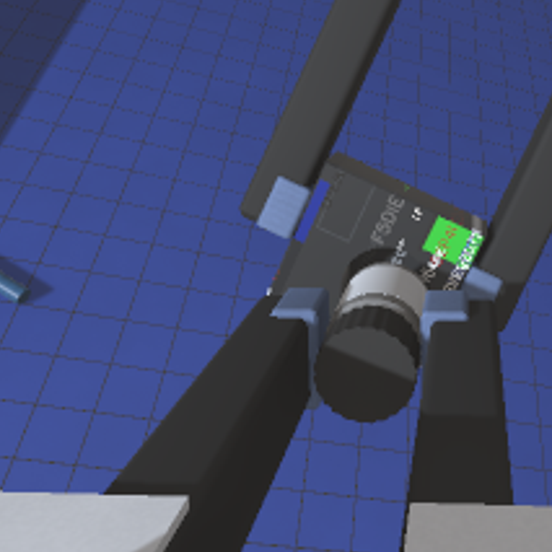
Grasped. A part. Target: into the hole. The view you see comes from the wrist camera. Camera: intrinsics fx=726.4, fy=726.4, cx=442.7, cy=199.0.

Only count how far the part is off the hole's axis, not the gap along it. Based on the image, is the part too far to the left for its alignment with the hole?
No

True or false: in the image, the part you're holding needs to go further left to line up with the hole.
True

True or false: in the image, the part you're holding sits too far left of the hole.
False
